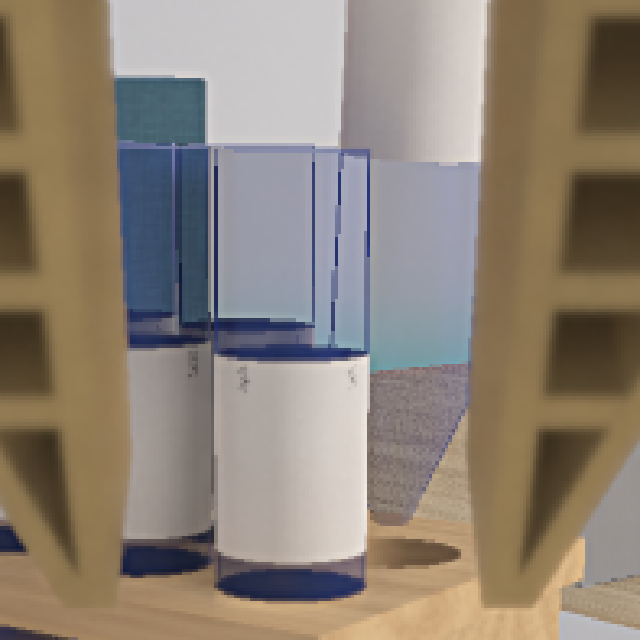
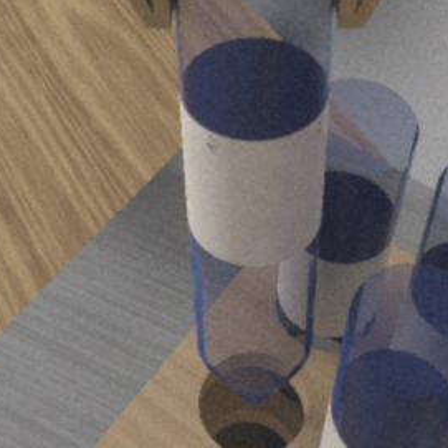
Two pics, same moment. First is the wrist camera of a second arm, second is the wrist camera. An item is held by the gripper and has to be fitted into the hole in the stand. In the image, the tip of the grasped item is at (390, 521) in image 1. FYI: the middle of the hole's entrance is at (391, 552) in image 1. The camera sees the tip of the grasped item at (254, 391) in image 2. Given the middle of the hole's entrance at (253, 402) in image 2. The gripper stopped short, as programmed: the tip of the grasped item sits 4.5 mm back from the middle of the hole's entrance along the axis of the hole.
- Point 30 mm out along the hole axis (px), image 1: (394, 343)
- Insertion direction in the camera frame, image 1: [0.00, 0.97, 0.26]
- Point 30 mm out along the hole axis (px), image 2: (259, 322)
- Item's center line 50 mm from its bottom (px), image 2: (254, 218)
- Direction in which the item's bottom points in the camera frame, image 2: [0.00, 0.75, 0.66]
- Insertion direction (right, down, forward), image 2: [-0.04, 0.69, 0.72]
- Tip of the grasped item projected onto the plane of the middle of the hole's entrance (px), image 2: (253, 402)
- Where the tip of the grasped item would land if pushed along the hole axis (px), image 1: (390, 552)

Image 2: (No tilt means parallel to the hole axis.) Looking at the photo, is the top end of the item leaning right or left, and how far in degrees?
Left, 3°

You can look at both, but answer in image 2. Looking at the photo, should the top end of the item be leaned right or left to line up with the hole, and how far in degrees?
Right, 3°

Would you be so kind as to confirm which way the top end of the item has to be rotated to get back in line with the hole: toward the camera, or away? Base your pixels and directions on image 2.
Toward

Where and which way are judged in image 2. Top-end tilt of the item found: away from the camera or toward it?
The top end is tilted 4° away from the camera.

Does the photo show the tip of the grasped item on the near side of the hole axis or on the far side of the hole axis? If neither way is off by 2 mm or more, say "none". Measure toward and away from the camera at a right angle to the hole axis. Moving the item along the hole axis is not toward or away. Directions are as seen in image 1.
none
